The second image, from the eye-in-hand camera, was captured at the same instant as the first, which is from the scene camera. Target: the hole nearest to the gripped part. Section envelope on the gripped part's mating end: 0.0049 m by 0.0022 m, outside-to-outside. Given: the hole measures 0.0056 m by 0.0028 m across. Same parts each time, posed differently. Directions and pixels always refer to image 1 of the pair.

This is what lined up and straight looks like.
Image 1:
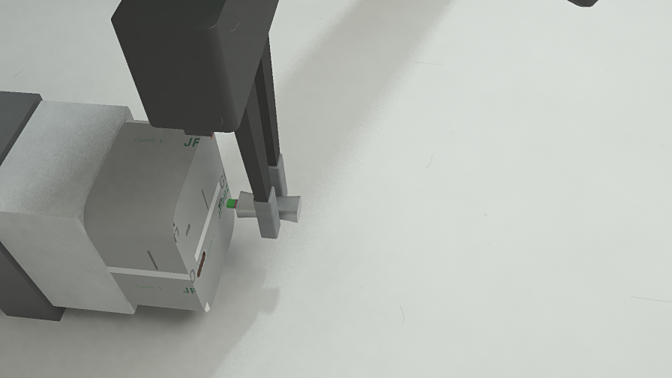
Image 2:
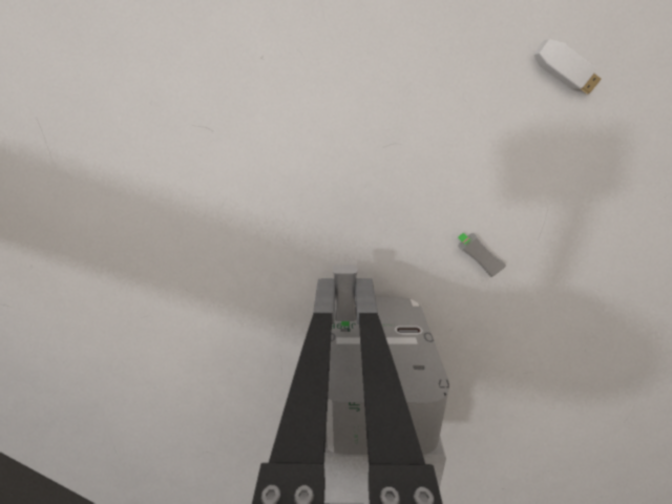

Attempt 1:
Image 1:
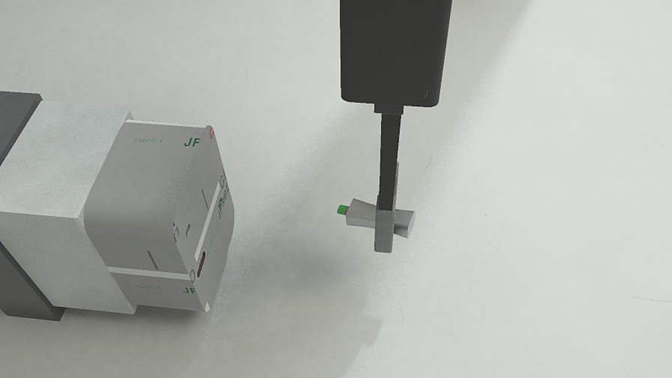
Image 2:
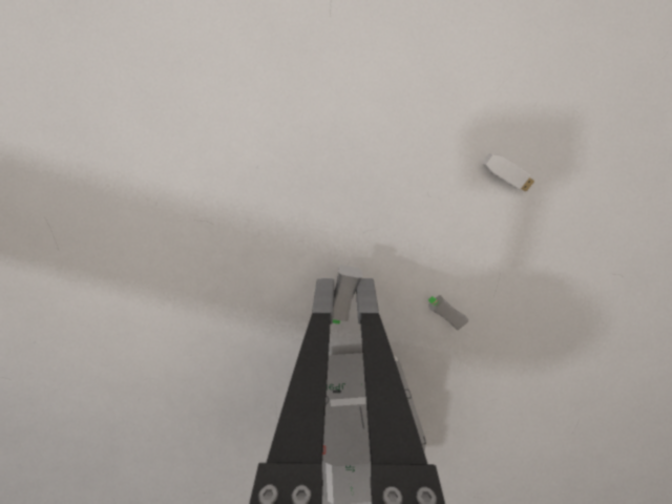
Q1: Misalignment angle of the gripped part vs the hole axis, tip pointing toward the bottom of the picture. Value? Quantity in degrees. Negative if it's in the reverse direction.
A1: -7.1
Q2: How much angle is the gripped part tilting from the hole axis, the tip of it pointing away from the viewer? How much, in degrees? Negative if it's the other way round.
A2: 12.2
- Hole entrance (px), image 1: (220, 202)
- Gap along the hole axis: 0.059 m

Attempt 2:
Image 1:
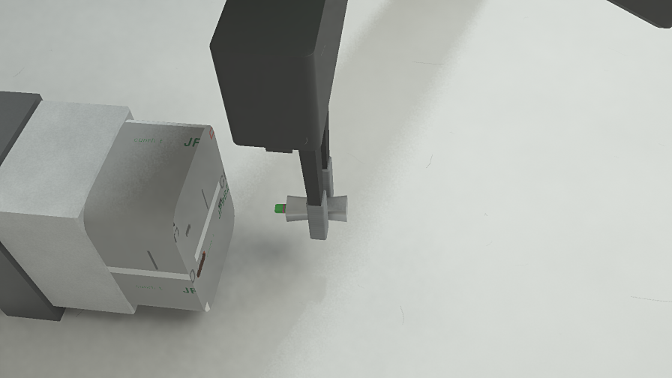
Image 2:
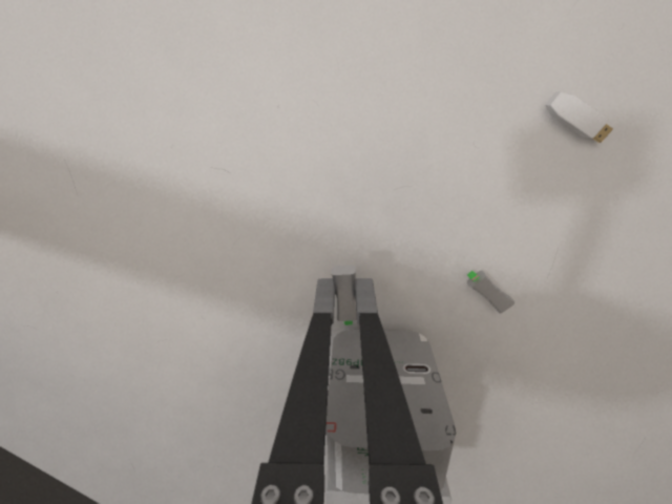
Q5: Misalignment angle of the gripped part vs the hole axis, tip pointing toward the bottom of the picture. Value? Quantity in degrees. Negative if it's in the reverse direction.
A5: 4.7
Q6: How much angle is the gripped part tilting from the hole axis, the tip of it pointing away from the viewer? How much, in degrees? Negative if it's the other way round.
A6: -0.4
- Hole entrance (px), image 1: (220, 202)
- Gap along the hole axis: 0.026 m

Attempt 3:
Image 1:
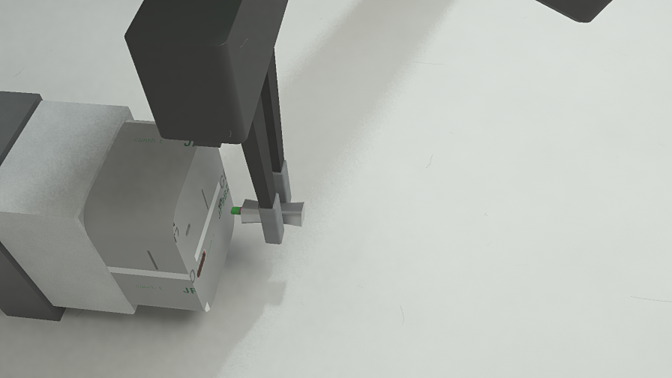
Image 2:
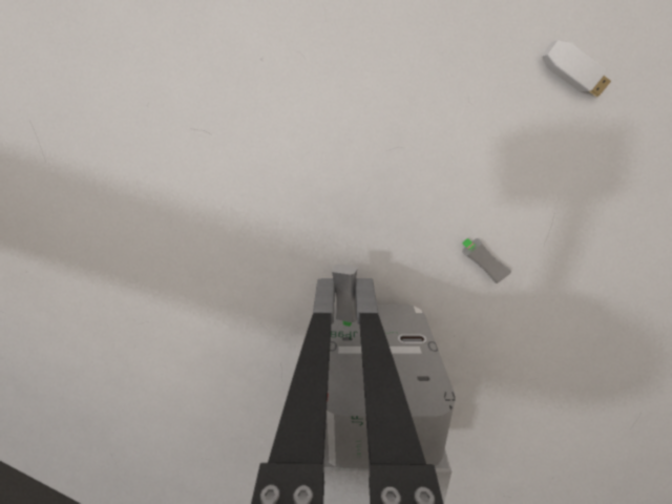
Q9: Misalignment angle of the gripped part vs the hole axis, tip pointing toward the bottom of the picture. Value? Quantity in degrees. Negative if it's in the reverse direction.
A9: 1.8
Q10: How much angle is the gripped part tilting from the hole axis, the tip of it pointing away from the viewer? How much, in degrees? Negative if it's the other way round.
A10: -1.2
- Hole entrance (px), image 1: (220, 202)
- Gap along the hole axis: 0.005 m
